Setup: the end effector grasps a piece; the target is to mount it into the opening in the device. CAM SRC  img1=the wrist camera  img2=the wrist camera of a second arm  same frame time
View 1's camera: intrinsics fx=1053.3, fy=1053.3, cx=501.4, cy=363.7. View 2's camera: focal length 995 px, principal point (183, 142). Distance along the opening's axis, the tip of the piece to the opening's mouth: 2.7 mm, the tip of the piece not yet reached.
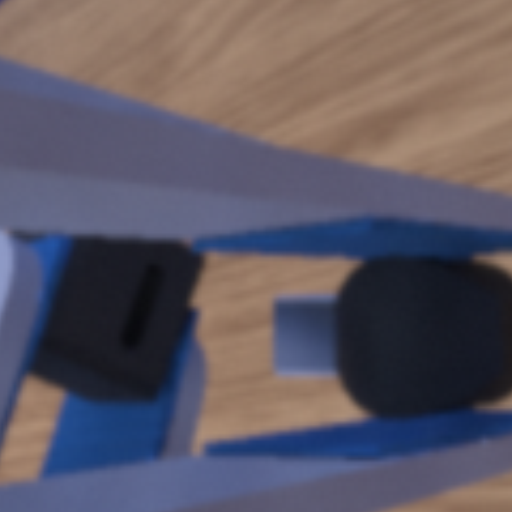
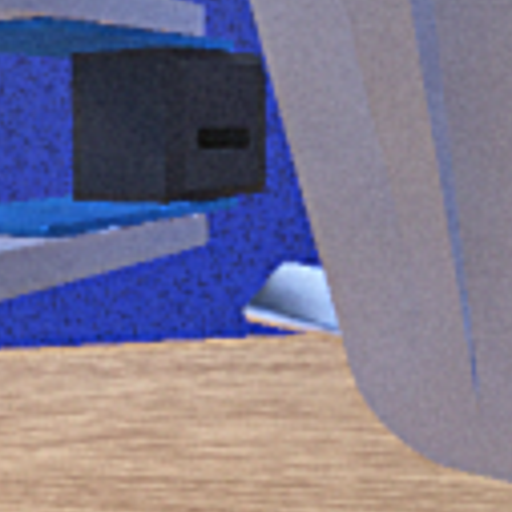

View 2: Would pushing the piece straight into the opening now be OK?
No. Swing the piece's back end 5 degrees toward the top of the picture, pivoting on its tip. Turn it 26 degrees clockwise, as seen from its back end. Move the piece 18.0 mm toward the top of the picture and 6.5 mm to the near side. Then push it straight in.
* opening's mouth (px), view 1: (142, 306)
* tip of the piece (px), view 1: (278, 336)
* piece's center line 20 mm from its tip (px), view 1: (400, 335)
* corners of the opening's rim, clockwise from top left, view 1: (148, 258), (167, 269), (136, 354), (117, 344)
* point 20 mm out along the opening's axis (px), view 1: (254, 297)
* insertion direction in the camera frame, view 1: [-0.81, 0.02, 0.59]
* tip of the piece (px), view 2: (266, 290)
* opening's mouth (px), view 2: (224, 138)
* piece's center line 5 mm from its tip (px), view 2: (302, 297)
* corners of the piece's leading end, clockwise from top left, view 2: (285, 260), (288, 274), (246, 321), (243, 307)
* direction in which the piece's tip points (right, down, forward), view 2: [-0.80, -0.08, 0.60]
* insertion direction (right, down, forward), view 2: [-0.80, 0.00, 0.61]
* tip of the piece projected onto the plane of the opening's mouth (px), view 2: (248, 288)
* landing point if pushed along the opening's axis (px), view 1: (265, 336)
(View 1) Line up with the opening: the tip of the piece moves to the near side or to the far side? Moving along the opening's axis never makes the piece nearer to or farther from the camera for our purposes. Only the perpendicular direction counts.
near side
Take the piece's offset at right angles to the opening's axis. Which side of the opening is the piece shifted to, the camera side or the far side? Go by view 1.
The far side, 18.5 mm.
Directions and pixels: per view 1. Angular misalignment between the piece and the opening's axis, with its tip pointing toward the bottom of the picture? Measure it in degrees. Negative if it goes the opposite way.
-2
